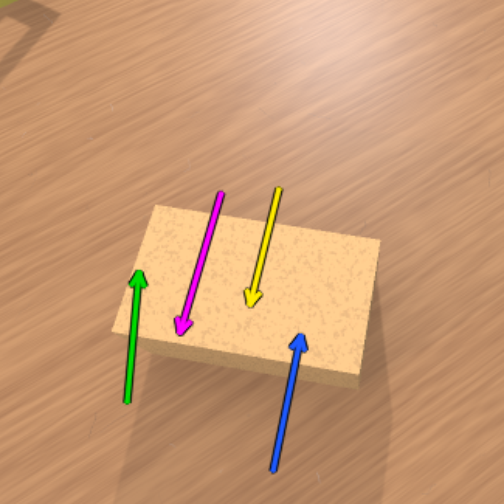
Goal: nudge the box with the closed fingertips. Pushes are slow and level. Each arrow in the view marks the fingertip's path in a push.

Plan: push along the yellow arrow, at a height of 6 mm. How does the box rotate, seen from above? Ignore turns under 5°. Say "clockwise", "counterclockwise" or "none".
counterclockwise
